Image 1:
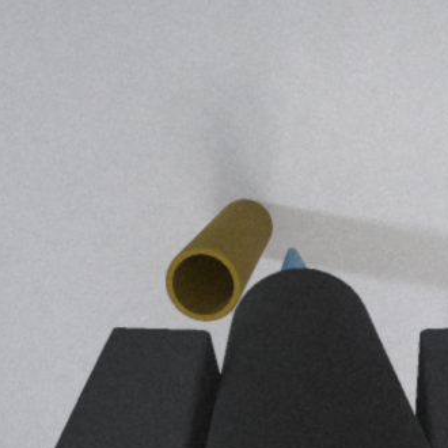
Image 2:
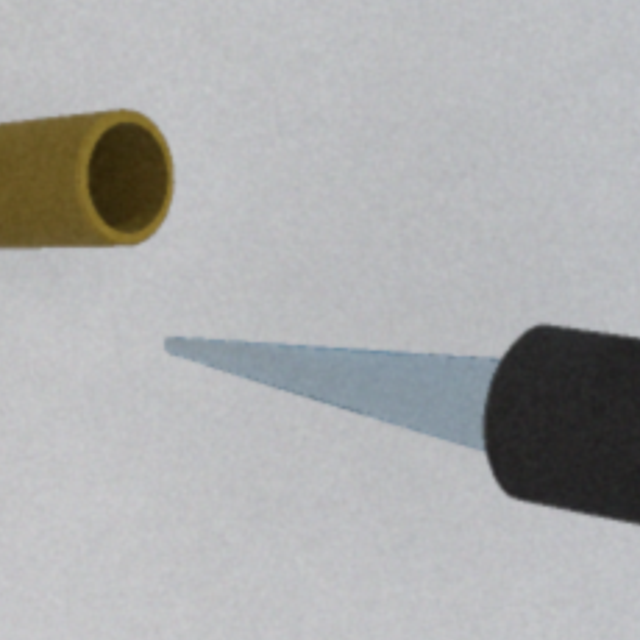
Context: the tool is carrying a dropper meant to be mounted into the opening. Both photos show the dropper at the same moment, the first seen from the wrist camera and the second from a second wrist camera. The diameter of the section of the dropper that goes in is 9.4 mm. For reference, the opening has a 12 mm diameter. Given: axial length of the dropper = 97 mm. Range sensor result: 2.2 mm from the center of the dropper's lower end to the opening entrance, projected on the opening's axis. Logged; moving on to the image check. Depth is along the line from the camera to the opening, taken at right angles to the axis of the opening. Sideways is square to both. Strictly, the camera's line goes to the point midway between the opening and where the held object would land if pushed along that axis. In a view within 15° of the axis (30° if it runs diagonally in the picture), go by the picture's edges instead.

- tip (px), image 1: [292, 252]
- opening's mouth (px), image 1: [202, 284]
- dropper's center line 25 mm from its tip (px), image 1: [295, 287]
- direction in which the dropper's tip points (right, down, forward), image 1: [-0.13, -0.08, 0.99]
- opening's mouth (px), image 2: [128, 177]
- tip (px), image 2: [169, 344]
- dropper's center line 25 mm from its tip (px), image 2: [341, 377]
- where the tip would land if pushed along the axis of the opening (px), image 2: [156, 344]
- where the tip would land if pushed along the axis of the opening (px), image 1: [293, 250]

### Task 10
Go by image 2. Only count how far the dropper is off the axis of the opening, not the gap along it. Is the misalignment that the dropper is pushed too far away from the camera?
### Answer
Yes

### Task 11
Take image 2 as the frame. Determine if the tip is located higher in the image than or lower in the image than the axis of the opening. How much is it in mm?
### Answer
lower, 18.0 mm

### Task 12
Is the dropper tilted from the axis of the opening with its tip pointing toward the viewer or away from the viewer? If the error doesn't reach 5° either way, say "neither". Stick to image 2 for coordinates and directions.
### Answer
neither

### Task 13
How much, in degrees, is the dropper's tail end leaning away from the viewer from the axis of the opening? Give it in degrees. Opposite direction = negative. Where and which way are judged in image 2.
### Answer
1

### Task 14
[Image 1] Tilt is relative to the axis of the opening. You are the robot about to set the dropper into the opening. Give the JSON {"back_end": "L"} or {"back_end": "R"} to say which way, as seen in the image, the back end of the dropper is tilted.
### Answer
{"back_end": "R"}

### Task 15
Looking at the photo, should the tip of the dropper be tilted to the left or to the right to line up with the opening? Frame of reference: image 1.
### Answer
To the right.
